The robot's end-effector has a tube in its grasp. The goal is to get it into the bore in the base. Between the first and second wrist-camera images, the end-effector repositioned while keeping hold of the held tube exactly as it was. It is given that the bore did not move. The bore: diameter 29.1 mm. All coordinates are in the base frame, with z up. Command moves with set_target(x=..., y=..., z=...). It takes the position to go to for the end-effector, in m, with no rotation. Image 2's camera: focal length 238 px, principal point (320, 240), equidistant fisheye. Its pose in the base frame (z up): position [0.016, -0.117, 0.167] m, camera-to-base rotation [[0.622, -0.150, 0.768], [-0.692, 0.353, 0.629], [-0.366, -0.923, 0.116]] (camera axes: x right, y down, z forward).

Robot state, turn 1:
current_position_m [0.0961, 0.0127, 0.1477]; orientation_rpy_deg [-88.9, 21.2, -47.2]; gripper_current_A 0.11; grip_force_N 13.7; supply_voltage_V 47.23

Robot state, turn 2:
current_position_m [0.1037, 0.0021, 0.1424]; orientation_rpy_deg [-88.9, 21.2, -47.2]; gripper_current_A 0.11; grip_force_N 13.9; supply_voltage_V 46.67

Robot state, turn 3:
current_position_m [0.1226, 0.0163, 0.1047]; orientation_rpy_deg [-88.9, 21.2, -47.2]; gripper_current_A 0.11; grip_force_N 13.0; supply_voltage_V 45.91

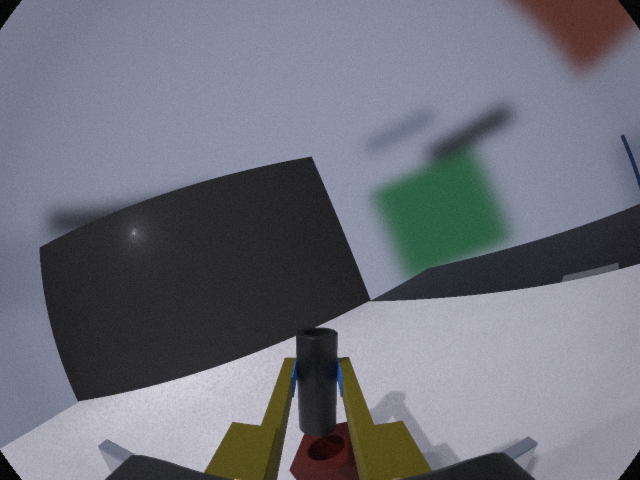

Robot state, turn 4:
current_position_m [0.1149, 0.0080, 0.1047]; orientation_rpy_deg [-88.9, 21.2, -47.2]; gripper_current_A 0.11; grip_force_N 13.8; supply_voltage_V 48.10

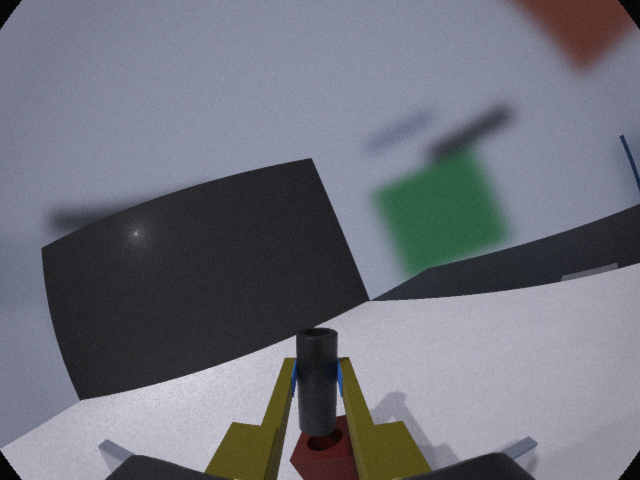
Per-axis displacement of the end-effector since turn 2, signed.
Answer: [0.0112, 0.0059, -0.0377]
